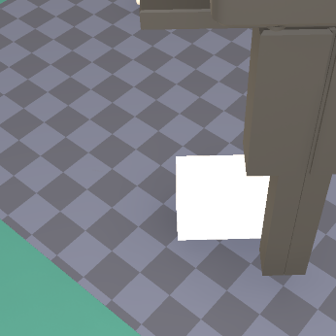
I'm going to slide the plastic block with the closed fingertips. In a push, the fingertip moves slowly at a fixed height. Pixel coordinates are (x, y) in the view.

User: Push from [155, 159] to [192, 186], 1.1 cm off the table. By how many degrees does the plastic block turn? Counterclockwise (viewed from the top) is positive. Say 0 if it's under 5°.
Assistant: 18
